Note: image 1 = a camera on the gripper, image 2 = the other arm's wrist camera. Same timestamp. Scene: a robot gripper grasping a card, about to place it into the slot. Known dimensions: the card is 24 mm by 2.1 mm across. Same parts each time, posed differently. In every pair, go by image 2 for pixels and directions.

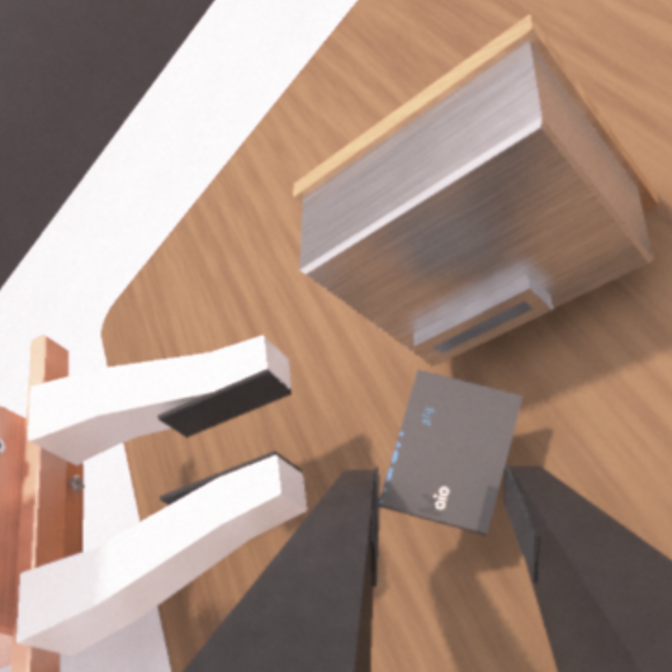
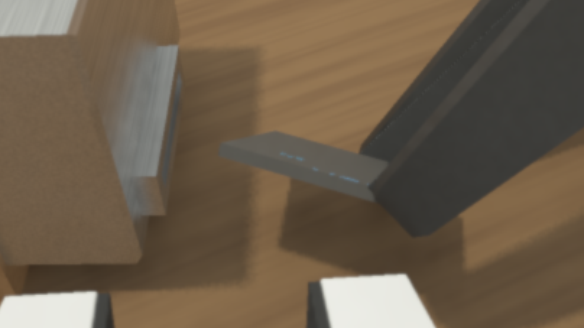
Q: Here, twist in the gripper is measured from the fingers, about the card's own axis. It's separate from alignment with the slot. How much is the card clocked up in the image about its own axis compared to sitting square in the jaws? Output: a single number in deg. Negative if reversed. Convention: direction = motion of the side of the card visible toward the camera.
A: -2
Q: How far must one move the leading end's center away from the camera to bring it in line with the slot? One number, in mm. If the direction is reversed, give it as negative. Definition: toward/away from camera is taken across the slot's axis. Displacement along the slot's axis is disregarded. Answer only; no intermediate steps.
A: 3
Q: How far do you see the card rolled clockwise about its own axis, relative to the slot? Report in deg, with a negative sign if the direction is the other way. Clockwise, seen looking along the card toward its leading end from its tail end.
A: 39
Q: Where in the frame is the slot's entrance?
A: (172, 125)
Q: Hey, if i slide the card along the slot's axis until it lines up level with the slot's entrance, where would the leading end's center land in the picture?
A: (169, 143)

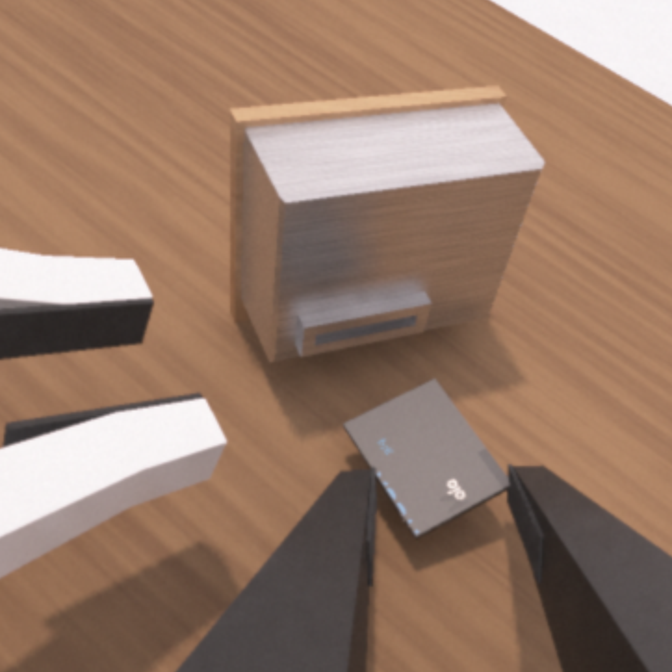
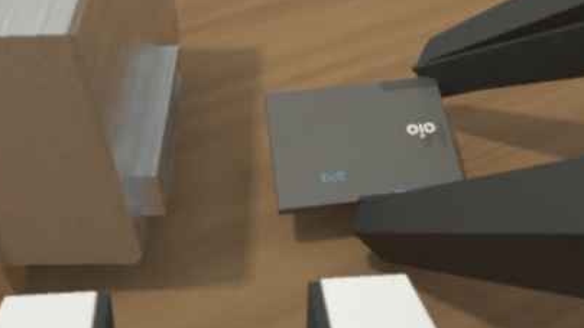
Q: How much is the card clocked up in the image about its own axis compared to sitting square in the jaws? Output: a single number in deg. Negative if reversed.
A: 0
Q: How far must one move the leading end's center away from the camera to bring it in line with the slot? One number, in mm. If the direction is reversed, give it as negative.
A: -5
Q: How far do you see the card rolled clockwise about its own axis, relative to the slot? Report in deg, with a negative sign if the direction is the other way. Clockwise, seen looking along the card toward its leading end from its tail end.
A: -12
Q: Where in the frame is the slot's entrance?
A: (172, 125)
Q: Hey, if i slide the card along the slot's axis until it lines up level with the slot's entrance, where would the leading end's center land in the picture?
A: (178, 154)

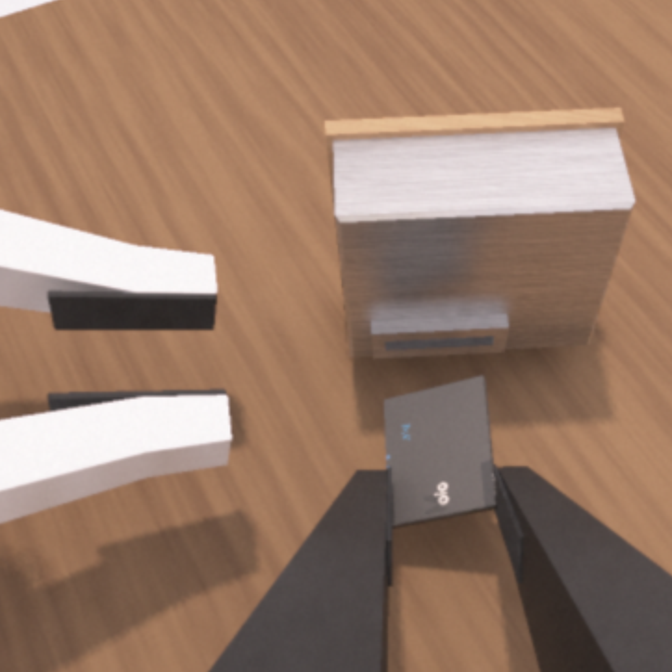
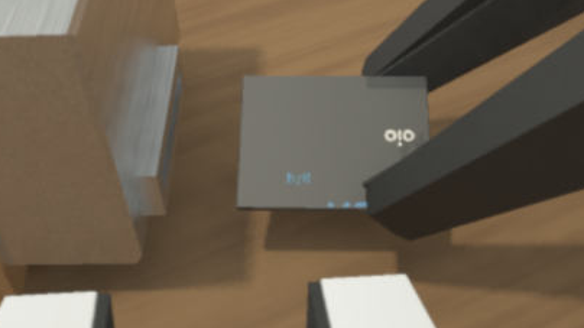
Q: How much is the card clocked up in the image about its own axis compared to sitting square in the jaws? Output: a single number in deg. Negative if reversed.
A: -22
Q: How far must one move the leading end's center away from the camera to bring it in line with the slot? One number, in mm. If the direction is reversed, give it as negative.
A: 0
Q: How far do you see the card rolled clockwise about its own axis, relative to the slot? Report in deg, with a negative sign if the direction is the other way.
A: -22
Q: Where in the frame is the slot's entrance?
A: (172, 125)
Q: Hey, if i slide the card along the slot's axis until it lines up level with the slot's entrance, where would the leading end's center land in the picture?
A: (172, 142)

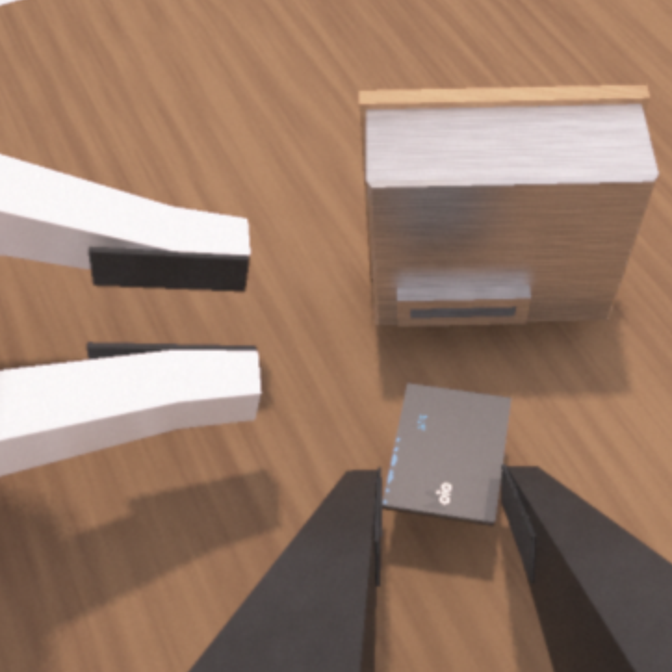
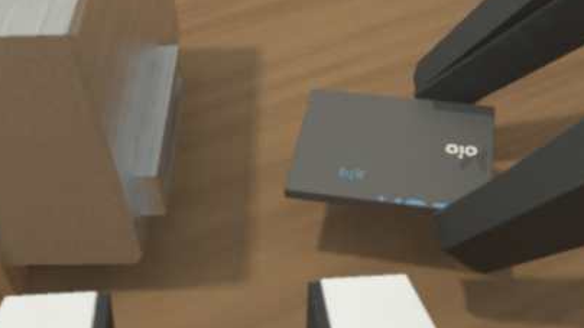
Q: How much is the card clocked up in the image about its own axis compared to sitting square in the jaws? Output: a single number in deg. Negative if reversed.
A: 0
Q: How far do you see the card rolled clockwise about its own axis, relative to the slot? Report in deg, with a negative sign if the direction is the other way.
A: 0
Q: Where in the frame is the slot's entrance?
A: (172, 125)
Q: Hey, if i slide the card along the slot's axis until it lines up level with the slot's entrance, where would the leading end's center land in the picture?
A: (172, 142)

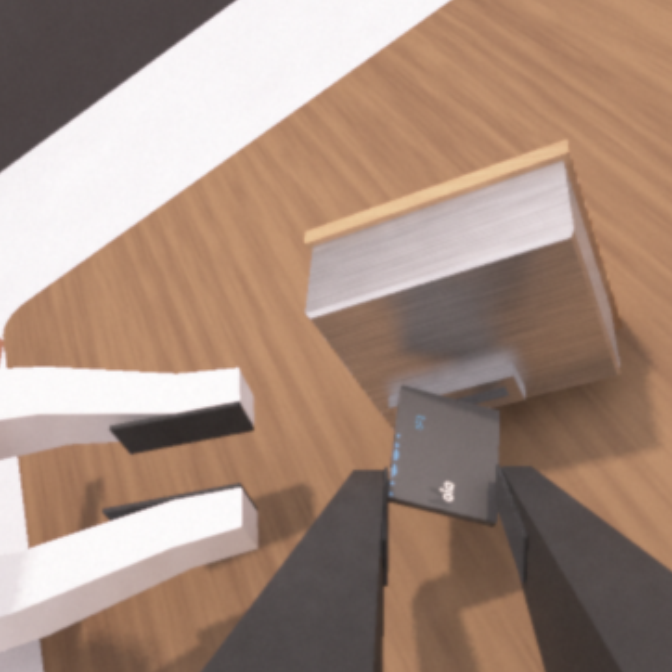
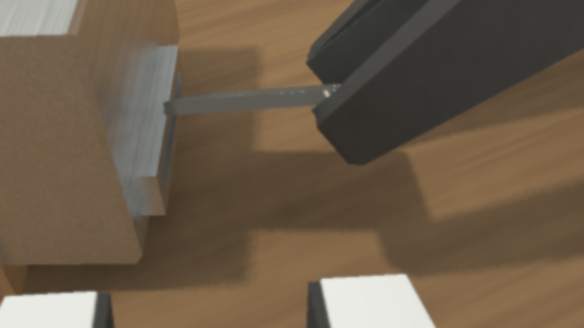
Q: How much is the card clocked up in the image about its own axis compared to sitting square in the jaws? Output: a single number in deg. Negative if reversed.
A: 17
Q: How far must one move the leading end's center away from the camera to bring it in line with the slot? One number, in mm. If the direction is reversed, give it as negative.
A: 3
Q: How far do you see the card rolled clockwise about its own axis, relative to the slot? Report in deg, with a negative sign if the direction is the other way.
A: 40
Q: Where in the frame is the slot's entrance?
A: (172, 125)
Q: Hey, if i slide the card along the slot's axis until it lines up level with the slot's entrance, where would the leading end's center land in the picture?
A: (168, 103)
